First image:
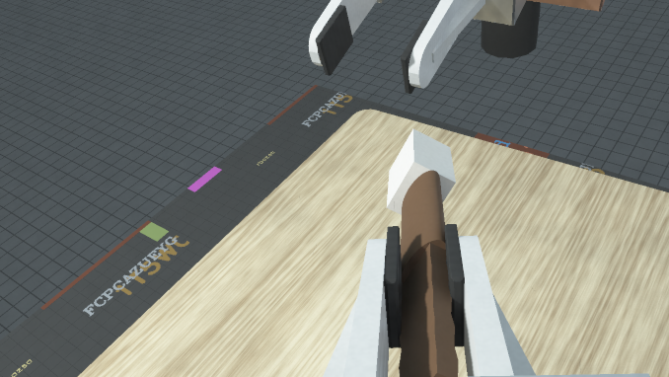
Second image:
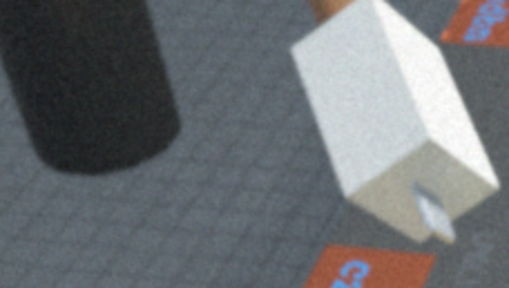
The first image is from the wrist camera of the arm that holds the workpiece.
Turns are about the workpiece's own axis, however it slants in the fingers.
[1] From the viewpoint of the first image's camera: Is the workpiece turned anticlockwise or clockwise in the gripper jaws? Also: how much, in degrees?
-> Clockwise, 31 degrees
